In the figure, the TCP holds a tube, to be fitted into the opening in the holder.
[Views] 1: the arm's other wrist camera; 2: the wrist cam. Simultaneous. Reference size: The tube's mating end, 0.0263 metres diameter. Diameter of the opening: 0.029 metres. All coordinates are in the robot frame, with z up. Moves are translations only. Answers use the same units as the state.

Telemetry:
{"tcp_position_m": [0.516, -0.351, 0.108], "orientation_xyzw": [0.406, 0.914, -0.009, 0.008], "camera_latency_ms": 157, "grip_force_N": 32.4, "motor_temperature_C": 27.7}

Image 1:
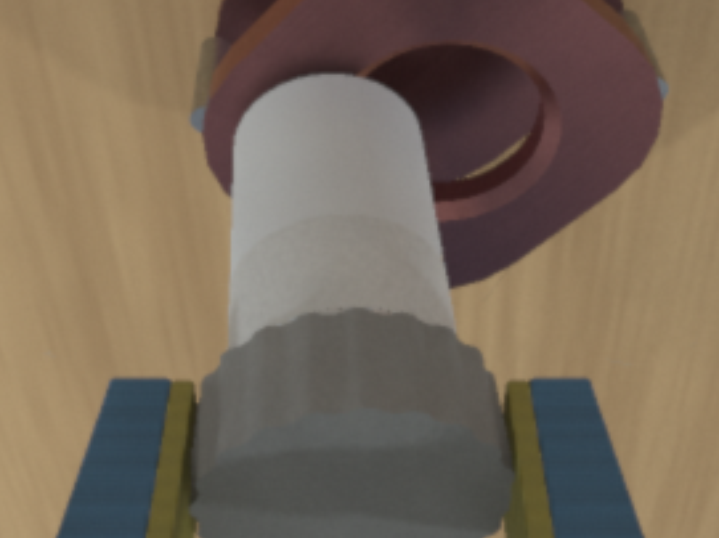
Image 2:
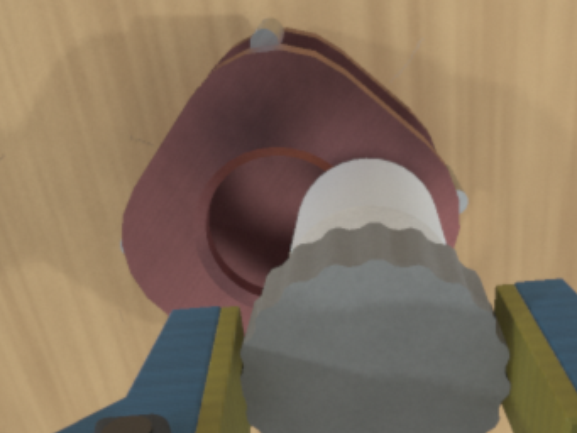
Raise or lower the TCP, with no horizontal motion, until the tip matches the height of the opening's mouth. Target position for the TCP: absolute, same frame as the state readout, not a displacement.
[0.516, -0.351, 0.107]
